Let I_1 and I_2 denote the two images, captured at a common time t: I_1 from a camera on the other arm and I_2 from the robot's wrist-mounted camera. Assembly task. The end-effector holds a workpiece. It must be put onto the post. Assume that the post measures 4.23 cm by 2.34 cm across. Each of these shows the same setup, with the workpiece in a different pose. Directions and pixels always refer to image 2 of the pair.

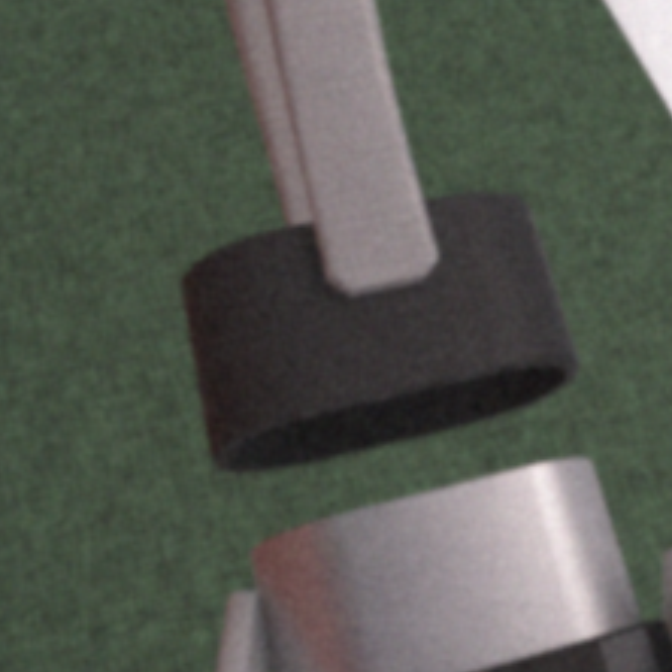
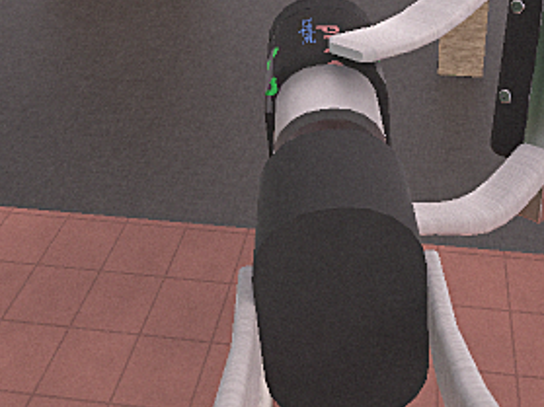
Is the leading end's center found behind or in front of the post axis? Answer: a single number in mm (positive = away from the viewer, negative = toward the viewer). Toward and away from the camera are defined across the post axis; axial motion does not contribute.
0.0

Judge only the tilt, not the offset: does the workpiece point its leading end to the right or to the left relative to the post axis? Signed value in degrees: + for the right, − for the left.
0

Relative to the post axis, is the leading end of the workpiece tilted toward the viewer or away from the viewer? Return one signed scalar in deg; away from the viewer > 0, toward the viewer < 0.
0

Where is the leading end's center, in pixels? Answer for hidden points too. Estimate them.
(336, 232)

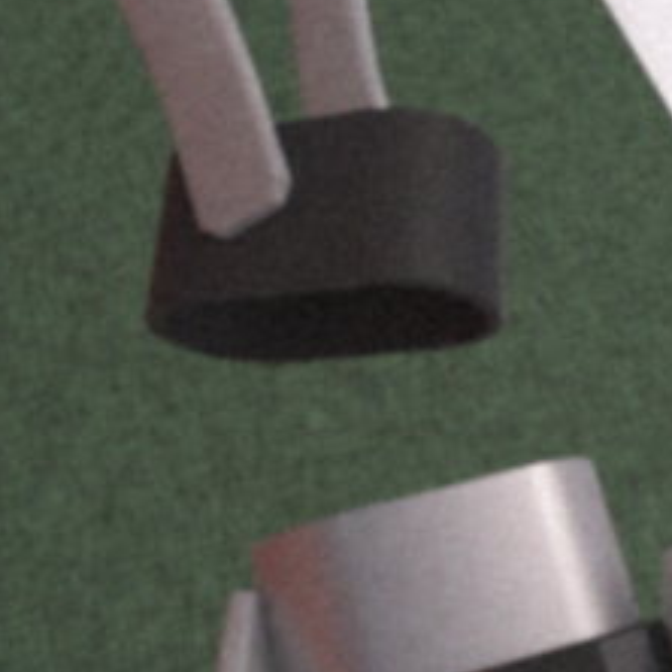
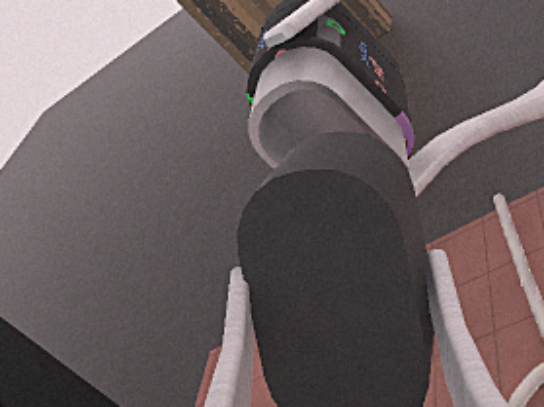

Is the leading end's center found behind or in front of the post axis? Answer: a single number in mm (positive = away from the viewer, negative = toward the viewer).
5.4

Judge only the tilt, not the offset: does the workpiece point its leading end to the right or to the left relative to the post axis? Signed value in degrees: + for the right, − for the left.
11

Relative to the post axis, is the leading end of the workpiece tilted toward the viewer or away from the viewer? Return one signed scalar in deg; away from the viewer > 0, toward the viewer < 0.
13

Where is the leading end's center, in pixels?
(353, 248)

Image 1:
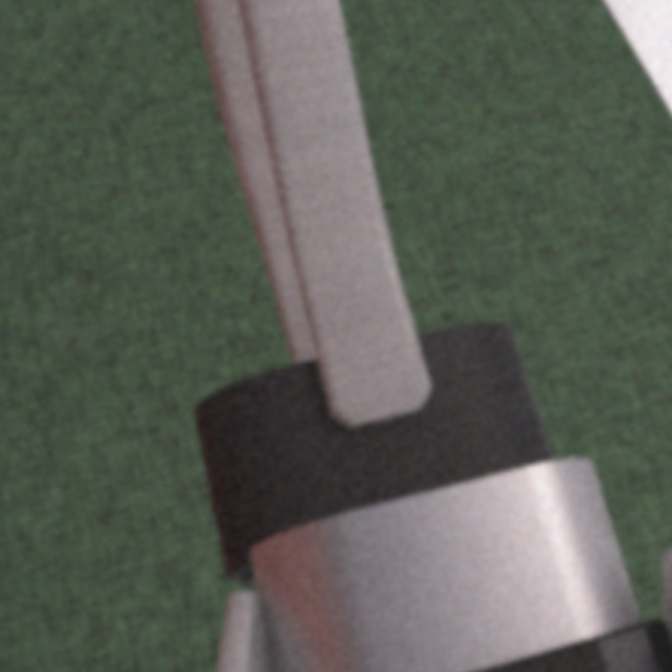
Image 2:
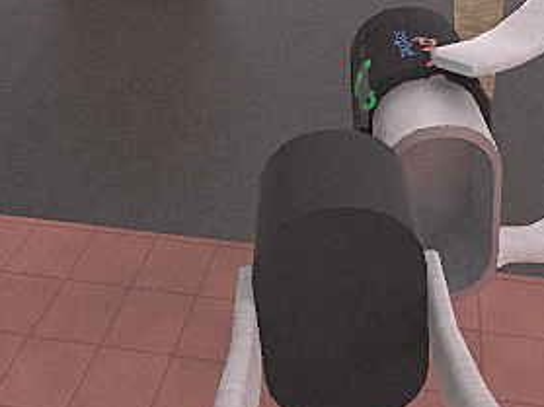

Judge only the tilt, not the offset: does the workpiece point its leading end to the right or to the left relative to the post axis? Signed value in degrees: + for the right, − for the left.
-1

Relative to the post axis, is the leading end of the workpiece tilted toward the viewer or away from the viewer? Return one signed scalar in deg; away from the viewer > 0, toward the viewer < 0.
-1

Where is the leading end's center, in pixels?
(336, 232)

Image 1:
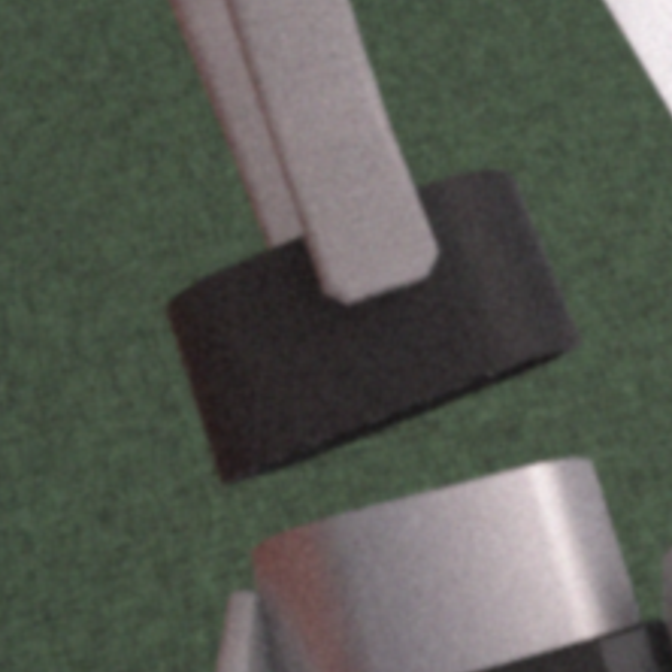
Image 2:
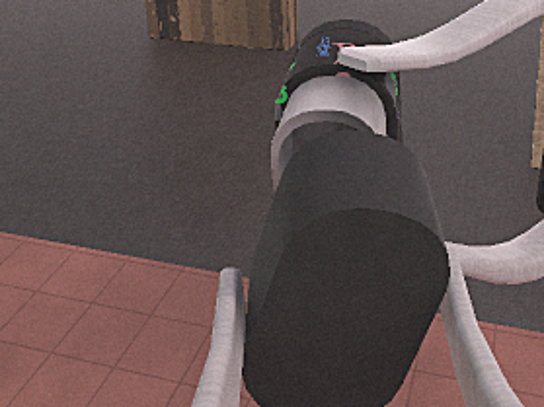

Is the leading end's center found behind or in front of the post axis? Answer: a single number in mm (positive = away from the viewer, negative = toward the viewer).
-0.6

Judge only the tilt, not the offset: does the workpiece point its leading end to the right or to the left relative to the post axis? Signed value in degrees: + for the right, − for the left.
-9

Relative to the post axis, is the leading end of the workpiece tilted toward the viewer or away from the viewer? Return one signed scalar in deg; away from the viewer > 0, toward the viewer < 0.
-5

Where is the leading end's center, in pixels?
(336, 232)
